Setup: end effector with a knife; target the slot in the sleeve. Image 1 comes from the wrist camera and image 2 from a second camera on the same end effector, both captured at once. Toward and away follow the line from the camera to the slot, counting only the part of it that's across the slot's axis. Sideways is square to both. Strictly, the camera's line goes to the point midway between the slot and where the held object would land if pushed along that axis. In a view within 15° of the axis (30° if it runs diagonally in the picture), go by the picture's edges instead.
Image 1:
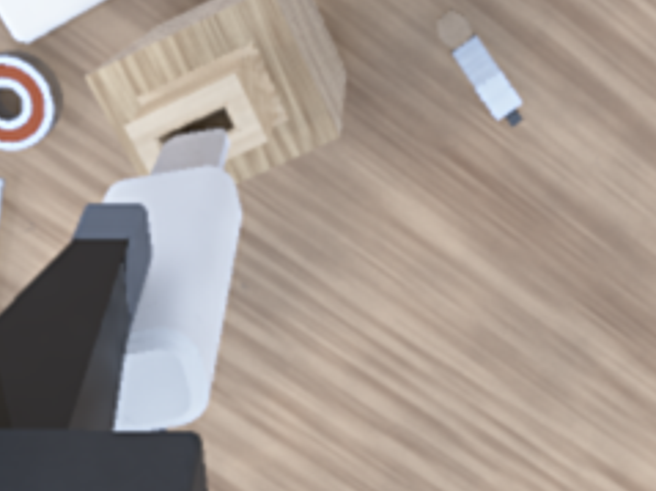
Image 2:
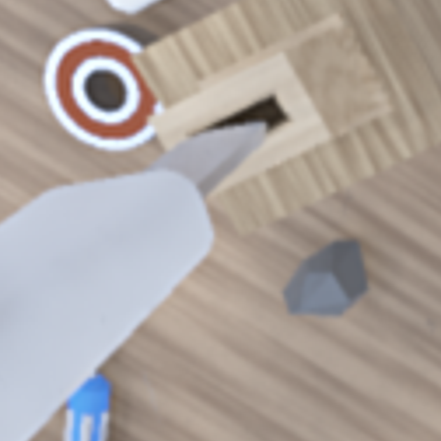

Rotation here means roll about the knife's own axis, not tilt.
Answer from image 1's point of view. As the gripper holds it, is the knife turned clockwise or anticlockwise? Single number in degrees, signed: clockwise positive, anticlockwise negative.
-9
